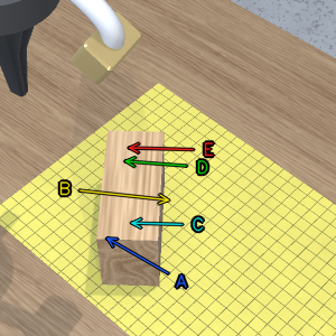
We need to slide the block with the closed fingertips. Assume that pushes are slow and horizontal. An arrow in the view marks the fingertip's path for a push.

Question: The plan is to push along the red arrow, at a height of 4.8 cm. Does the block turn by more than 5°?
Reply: Yes
